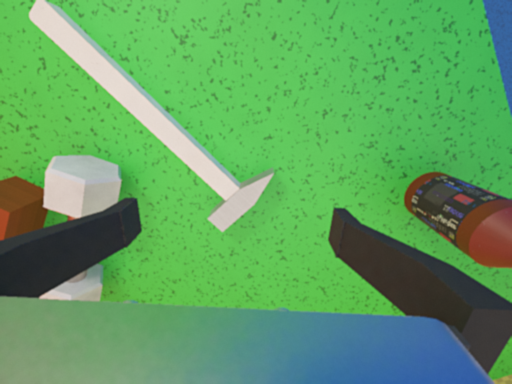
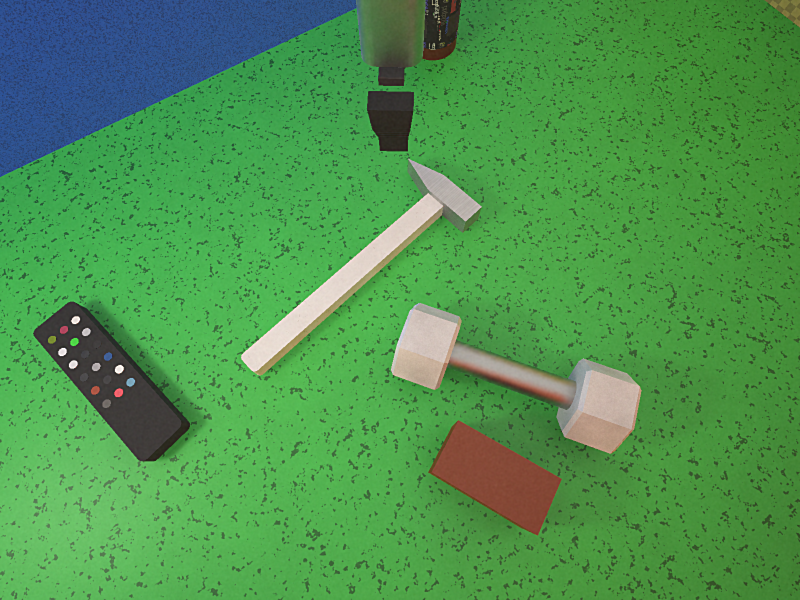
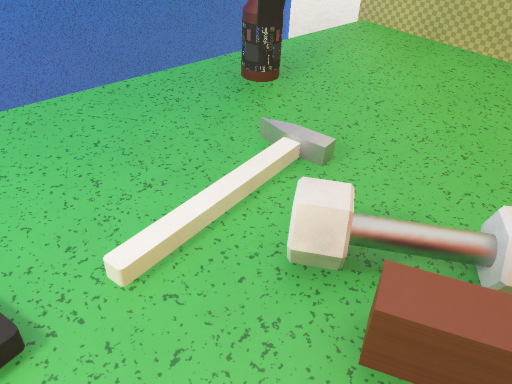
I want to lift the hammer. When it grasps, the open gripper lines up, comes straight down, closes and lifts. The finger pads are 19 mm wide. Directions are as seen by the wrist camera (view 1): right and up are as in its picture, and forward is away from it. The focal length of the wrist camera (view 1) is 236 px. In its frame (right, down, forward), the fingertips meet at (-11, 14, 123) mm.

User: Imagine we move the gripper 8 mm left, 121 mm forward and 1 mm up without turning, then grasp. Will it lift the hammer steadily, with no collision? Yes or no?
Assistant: No

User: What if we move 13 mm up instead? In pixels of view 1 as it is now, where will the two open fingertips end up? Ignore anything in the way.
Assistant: (139, 189) and (329, 199)

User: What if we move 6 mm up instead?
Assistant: (140, 202) and (330, 211)

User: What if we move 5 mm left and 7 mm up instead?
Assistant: (130, 202) and (321, 211)

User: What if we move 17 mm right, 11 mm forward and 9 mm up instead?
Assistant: (179, 196) and (354, 205)
